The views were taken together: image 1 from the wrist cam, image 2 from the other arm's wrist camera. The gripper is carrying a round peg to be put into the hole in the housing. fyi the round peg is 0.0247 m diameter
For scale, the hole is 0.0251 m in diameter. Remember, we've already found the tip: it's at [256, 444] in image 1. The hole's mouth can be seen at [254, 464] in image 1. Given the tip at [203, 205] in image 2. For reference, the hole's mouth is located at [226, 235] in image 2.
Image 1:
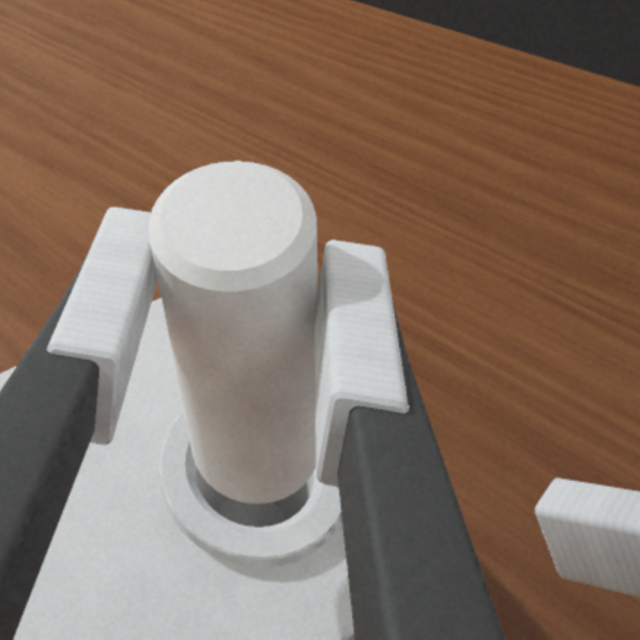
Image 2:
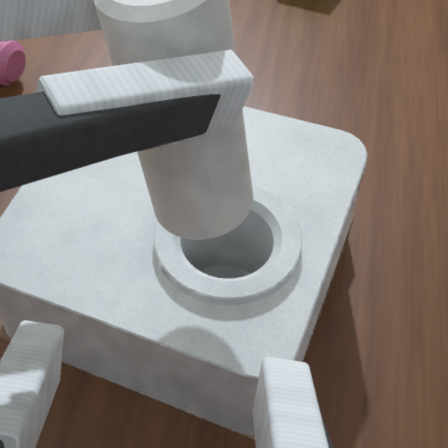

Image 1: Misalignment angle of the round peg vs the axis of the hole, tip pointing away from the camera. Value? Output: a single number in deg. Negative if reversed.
6

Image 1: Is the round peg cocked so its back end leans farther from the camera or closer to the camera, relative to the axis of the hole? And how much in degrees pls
closer, 6 degrees

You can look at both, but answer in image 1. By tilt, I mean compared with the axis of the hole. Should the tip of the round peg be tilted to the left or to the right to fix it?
The tip should be tilted to the left.

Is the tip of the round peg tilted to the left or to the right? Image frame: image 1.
The tip is tilted to the right.

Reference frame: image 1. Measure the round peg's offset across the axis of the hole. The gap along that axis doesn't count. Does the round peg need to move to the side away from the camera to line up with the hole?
Yes

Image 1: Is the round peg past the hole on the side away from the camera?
No

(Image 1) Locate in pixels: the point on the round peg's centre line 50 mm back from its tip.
[238, 285]

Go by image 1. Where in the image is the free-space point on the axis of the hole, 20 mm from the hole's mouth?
[258, 405]

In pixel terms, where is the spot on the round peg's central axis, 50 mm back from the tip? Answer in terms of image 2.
[171, 45]

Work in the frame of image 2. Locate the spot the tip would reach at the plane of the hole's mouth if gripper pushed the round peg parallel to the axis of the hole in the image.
[203, 246]

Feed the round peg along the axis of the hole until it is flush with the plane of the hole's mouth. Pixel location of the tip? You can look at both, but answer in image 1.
[252, 496]

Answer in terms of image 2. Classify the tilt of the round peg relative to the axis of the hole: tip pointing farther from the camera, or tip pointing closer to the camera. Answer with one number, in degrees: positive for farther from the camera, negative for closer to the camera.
-1
